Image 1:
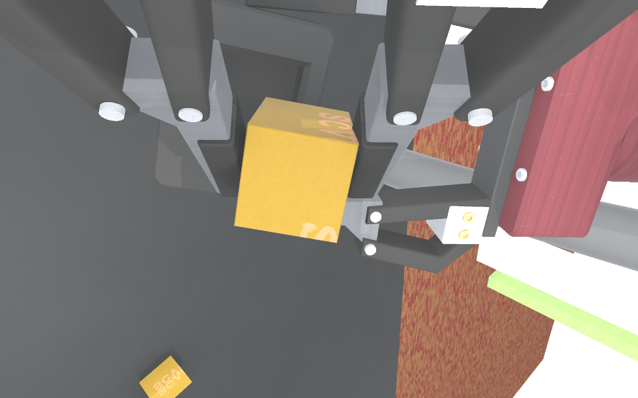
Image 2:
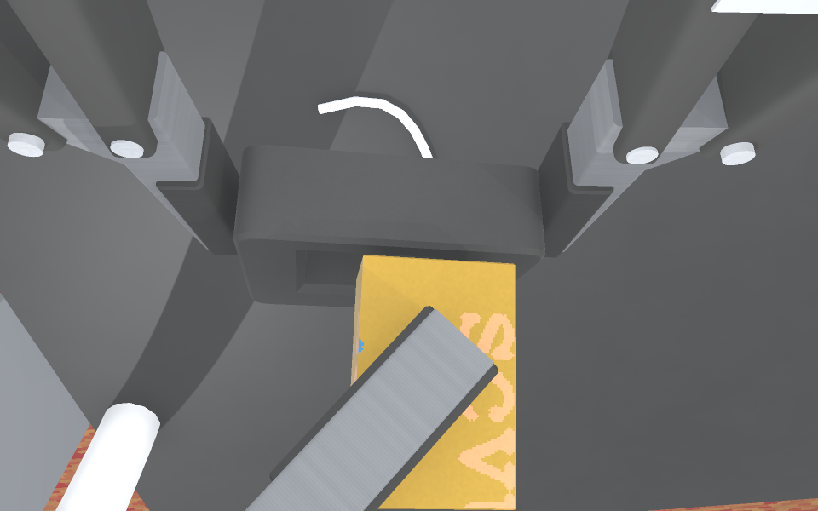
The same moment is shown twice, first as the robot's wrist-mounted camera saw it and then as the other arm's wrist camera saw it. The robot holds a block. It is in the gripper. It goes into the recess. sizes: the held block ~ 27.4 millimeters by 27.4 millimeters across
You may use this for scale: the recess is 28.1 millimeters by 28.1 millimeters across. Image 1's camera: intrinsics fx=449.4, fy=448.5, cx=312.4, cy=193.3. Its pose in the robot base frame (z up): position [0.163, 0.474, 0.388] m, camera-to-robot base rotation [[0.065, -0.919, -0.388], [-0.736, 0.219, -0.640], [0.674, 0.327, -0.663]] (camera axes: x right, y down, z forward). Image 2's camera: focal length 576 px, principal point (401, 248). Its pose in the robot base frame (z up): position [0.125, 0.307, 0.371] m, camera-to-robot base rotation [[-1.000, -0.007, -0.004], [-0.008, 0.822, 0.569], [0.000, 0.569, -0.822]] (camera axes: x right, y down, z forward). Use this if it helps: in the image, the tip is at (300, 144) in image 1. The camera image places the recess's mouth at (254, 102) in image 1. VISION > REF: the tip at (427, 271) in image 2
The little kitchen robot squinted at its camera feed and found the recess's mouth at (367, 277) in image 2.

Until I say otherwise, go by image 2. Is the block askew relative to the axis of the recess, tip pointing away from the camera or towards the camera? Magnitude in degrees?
8 degrees towards

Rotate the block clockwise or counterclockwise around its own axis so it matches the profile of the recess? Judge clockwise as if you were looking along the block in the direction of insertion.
Clockwise

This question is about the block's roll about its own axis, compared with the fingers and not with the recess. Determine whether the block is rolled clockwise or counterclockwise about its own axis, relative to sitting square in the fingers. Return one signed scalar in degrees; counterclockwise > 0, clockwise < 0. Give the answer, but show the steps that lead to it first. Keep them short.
Across its tip, its midline runs from (359, 267) to (494, 275)
Square in the fingers, that would run from (359, 269) to (496, 273)
So it's rolled about 9° clockwise
Answer: -9

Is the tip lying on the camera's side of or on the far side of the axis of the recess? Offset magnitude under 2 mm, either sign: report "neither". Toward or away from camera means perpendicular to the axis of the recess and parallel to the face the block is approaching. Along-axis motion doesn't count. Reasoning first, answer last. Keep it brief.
Tip at (427, 271), recess at (367, 277)
Gap along the axis ≈ 3.7 mm
Pushed straight in, it lands at (427, 254)
Its miss has a component of 22.8 px towards the camera
Scale that way ≈ 1.45 px/mm
Offset = 22.8 / 1.45 = 15.7 mm
Answer: Camera's side

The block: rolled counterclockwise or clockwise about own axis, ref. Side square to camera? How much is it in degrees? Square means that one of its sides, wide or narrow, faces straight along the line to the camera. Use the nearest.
9 degrees clockwise

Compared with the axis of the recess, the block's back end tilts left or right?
Left

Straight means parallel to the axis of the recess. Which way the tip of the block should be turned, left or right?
It should be turned to the left.
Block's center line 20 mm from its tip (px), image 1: (298, 161)
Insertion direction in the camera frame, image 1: [-0.12, -0.40, 0.91]
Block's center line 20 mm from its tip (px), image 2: (424, 373)
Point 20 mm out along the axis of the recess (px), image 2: (365, 365)
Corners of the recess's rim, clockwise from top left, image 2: (305, 253), (441, 260), (416, 295), (304, 290)
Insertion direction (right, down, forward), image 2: [0.00, -0.94, 0.34]
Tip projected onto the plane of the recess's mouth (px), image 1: (299, 141)

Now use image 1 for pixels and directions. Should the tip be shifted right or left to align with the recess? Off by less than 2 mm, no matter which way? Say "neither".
Left

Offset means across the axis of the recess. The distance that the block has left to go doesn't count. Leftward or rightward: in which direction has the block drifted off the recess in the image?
Rightward
